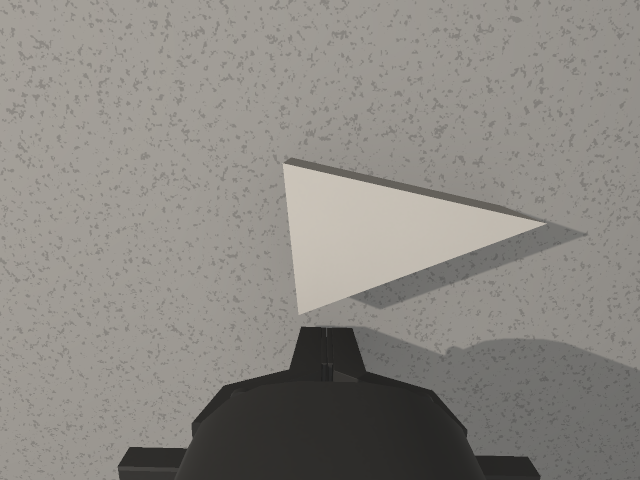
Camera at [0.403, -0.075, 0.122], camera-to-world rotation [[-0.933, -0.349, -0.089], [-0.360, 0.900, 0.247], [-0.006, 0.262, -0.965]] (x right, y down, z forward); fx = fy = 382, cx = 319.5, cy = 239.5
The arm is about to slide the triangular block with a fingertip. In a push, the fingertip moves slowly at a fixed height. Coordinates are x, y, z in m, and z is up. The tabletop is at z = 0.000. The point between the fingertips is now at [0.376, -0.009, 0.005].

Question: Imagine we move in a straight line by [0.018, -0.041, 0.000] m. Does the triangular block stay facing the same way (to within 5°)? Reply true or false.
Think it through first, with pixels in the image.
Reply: The push goes from [325, 352] to [318, 224].
In the image, it goes mostly up.
The center of mass is at [369, 225]. Projected to the push's height, it's at [366, 219].
The push's line passes left of the center of mass.
Pushing up, left of the center of mass, turns it clockwise.
Answer: false
